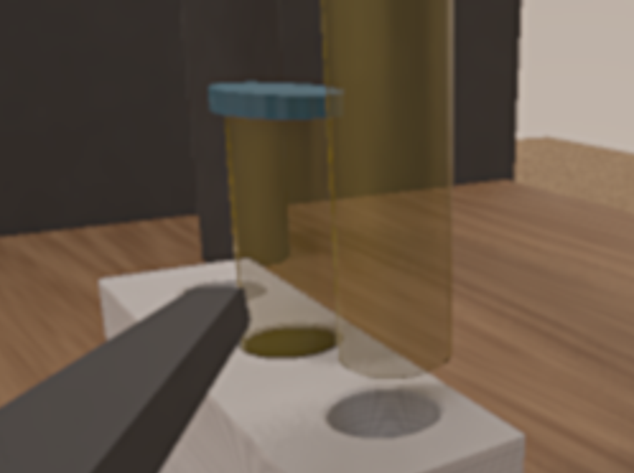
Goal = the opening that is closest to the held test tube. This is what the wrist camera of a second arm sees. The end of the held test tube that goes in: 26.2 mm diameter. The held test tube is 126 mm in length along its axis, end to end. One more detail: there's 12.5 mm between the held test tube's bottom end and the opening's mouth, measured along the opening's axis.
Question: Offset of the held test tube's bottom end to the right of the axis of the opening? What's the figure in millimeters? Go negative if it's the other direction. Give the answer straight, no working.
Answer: 3
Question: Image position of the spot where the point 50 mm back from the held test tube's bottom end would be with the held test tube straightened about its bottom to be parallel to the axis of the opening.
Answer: [394, 147]
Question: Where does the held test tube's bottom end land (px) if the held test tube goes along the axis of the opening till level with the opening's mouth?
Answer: [396, 405]
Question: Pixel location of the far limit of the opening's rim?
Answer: [384, 385]
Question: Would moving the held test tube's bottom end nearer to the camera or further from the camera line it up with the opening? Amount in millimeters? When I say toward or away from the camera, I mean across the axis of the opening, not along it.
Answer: Nearer, 2 mm
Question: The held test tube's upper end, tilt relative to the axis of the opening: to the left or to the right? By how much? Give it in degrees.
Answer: Left, 0.8°
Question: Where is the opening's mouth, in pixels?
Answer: [384, 409]
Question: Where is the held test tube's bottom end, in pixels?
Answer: [395, 358]
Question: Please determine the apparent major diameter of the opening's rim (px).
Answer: 115 px
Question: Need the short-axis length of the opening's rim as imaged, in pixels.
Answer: 51 px
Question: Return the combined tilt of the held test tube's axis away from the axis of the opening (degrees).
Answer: 0.8°
